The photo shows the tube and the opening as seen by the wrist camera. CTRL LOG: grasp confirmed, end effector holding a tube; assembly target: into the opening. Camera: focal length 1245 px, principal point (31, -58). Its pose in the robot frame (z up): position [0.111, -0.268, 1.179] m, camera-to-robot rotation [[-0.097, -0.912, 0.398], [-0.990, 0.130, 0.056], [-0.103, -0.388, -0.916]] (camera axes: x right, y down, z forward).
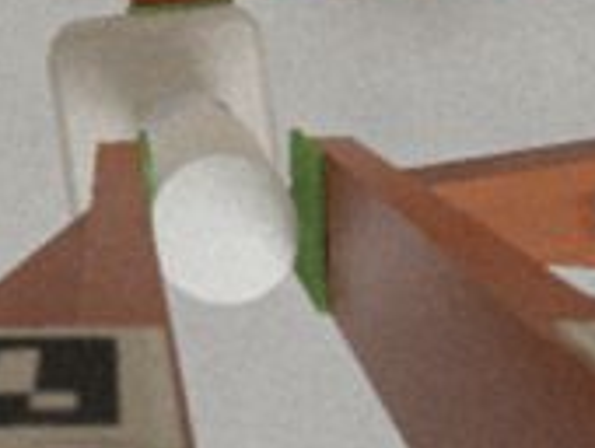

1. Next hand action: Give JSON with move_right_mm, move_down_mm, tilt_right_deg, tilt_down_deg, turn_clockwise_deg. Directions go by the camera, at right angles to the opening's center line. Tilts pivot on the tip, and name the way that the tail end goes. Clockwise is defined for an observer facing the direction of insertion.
{"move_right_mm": 0.3, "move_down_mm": 2.6, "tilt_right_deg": 2, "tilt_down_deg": 0, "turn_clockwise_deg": 0}

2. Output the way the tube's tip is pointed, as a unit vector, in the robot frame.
[0.39, -0.03, -0.92]

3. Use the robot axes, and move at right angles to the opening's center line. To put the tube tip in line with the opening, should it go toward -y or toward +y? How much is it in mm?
0.1 mm +y

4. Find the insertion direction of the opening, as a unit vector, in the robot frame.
[0.39, 0.00, -0.92]

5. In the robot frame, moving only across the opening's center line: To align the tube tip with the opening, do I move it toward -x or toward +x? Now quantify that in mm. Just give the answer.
2.4 mm -x

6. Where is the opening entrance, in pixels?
(192, 146)

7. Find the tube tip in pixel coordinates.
(204, 161)

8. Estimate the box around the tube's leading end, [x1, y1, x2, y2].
[153, 110, 255, 212]

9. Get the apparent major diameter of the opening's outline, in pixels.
107

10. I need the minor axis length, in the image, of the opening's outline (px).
105

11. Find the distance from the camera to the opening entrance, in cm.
21.8 cm

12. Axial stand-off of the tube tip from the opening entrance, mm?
Hard to tell from nearly end-on: roughly 26 to 49 mm. A look from the side would help.

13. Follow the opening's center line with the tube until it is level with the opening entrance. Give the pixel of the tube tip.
(190, 131)

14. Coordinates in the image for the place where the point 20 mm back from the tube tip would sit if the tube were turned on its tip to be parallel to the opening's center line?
(216, 188)

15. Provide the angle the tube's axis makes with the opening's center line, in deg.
2
